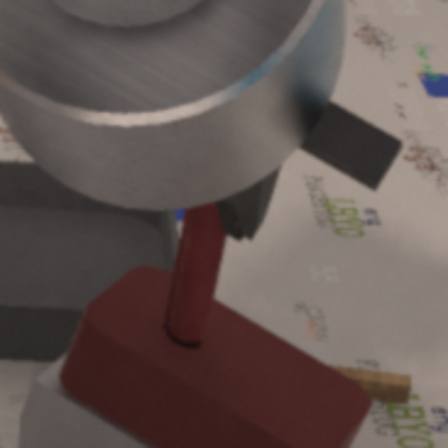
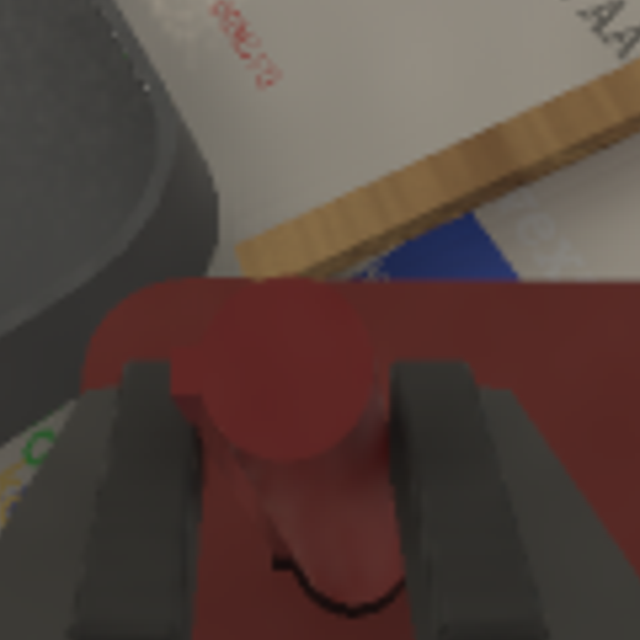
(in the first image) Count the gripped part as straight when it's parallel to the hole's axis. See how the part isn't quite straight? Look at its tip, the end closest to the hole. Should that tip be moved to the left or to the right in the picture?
Left
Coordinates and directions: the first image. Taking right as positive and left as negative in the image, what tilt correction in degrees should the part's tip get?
-9°
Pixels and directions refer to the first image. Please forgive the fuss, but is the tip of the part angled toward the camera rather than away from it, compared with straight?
No
